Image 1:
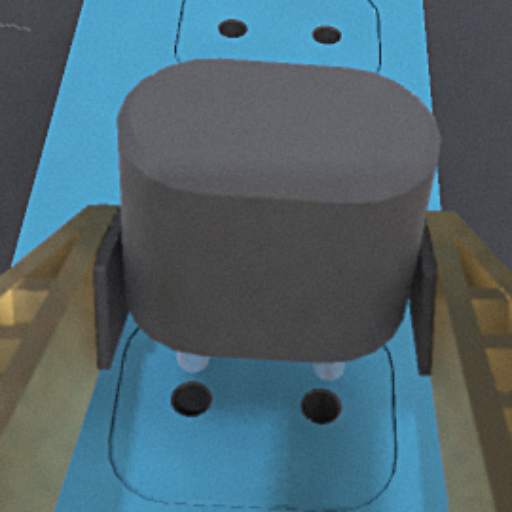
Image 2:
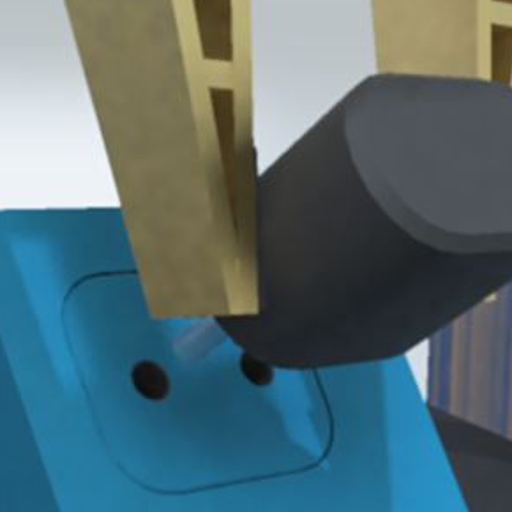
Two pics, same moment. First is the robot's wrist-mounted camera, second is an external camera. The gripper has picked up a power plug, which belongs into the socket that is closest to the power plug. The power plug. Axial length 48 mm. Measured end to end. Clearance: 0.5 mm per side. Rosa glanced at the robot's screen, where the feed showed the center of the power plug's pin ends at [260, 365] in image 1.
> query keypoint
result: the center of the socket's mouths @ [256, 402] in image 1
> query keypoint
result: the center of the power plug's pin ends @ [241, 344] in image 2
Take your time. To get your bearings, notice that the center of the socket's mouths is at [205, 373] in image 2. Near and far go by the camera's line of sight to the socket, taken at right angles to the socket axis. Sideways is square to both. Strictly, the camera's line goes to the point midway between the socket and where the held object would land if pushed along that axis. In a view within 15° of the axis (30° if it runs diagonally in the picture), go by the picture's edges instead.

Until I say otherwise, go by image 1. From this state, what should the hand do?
It's lined up and straight, so guide it straight in.
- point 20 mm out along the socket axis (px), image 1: [262, 319]
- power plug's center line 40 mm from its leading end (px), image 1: [276, 167]
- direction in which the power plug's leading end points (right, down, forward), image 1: [-0.08, 0.74, 0.67]
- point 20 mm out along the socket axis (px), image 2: [288, 309]
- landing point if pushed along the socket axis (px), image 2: [204, 373]
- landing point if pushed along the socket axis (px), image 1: [258, 402]
